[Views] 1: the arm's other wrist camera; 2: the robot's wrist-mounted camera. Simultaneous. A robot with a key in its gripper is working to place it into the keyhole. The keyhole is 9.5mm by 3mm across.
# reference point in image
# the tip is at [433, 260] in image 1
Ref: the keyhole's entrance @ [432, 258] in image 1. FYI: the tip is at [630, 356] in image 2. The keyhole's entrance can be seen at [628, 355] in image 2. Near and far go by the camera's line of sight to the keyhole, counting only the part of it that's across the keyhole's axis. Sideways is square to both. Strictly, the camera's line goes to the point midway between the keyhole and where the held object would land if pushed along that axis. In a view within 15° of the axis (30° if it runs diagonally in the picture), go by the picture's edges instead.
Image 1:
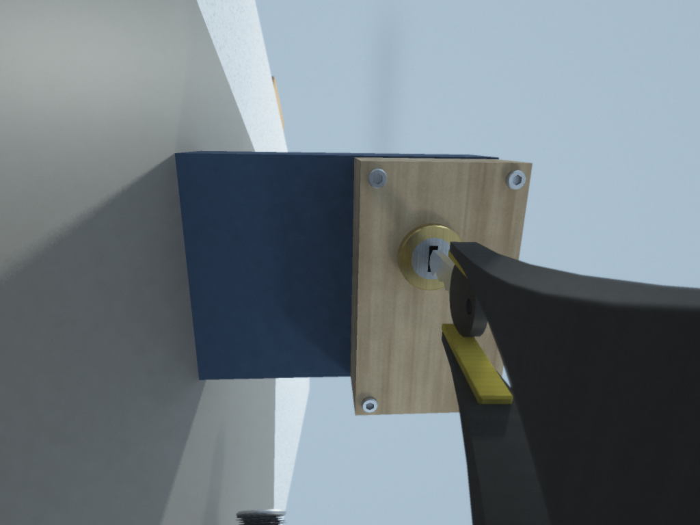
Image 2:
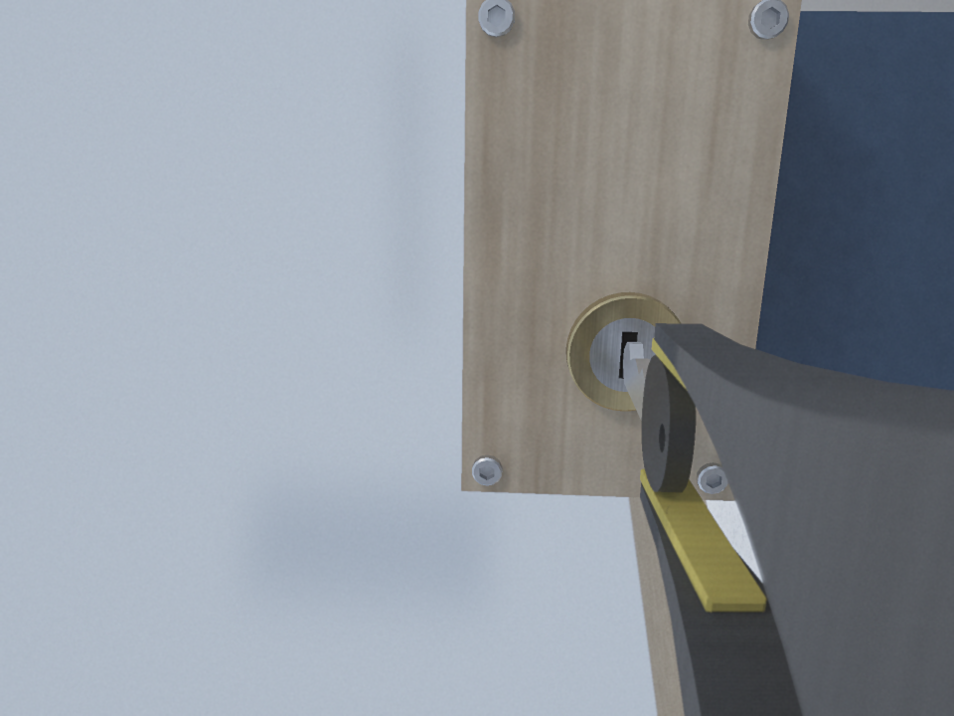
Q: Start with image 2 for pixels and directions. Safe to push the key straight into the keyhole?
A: Yes. It's lined up and straight, so guide it straight in.
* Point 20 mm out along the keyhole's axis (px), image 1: [450, 277]
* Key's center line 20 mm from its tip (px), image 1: [451, 279]
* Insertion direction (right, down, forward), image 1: [-0.06, -0.29, 0.95]
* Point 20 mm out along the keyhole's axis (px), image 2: [646, 389]
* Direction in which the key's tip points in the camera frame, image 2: [0.05, -0.29, 0.96]
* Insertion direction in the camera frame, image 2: [0.05, -0.29, 0.96]
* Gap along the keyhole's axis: 0.0013 m
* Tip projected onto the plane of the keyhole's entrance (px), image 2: [629, 354]
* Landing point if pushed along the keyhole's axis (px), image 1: [432, 259]

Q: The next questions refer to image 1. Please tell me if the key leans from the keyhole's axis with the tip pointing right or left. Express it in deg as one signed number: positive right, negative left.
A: 0
